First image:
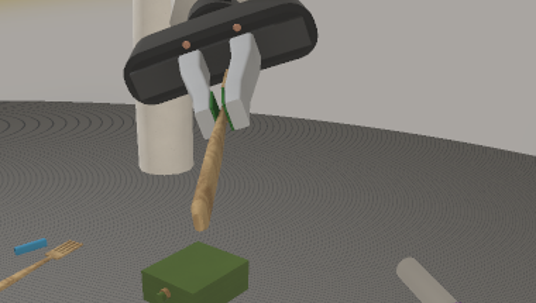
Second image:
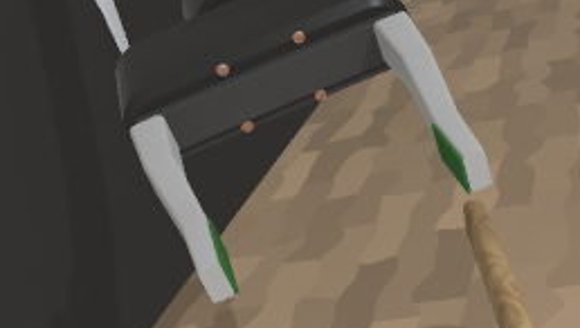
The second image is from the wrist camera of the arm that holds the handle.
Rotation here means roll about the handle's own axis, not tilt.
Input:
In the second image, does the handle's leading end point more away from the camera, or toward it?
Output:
Away
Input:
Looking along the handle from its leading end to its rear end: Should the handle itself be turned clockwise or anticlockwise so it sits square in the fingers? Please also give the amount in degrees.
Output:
11.3 degrees anticlockwise
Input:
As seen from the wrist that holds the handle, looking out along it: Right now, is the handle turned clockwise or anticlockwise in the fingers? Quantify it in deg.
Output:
11.3 degrees anticlockwise
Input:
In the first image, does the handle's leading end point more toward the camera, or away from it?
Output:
Toward
